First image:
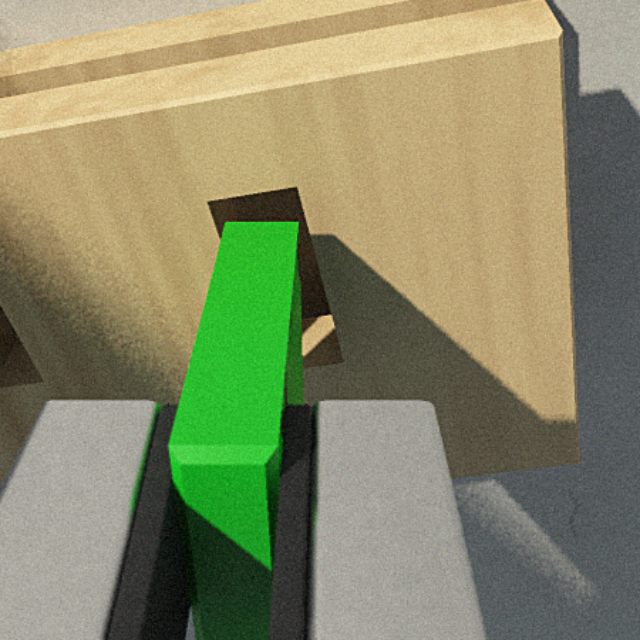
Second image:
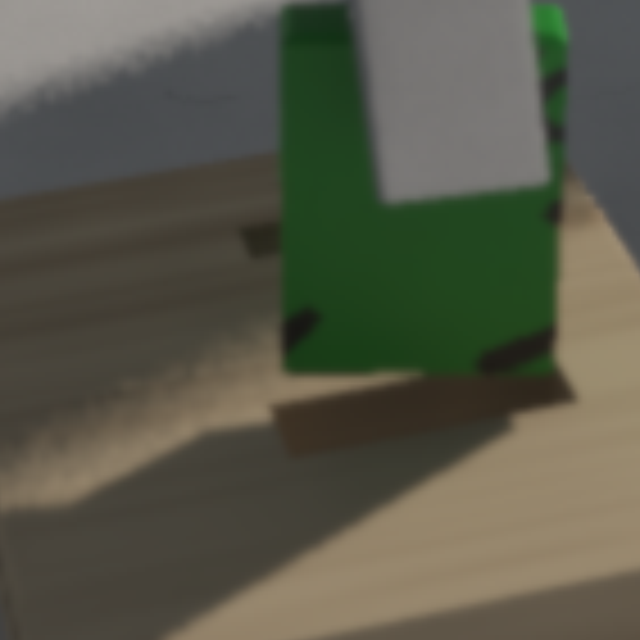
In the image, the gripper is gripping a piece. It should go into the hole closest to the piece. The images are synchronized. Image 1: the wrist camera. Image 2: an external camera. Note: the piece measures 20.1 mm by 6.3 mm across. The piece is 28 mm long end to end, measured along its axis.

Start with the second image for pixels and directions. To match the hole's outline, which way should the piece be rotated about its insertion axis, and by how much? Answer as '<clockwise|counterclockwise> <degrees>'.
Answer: counterclockwise 11.0
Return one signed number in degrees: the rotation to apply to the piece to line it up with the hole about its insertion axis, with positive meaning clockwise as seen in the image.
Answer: -11.0
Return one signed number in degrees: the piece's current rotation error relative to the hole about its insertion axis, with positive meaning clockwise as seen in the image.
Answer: 11.0
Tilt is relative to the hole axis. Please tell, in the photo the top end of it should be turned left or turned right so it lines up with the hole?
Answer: left
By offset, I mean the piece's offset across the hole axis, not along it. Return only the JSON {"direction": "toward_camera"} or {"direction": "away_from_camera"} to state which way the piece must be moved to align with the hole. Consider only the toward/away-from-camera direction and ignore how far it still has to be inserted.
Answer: {"direction": "toward_camera"}
